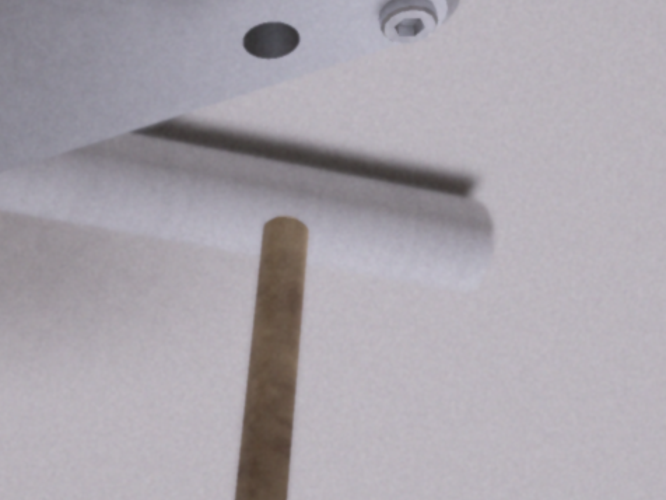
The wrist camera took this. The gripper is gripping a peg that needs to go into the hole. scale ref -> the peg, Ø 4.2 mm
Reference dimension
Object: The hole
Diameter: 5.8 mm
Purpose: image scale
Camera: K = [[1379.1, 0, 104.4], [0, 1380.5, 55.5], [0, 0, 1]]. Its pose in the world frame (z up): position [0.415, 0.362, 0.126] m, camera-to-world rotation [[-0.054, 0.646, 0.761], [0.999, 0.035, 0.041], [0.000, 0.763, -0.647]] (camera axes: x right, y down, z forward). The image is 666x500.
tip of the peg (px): (286, 223)
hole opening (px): (271, 40)
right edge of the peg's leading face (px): (302, 224)
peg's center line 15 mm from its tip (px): (272, 375)
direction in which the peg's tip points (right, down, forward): [0.16, -0.77, 0.61]
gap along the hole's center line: 21.2 mm
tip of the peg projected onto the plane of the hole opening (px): (268, 45)

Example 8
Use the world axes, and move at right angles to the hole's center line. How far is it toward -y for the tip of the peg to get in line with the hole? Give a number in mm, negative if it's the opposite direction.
-0.1

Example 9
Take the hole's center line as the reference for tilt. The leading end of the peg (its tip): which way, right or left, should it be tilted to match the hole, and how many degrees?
Left, 9°

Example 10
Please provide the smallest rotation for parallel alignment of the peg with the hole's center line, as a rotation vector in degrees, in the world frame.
[-9, -2, 0]

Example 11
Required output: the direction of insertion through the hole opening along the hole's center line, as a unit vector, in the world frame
[0.00, 0.00, -1.00]

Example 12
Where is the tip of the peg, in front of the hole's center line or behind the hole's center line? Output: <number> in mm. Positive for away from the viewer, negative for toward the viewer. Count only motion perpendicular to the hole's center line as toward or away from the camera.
0.7

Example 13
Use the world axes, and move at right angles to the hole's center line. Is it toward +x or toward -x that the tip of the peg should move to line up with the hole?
-x
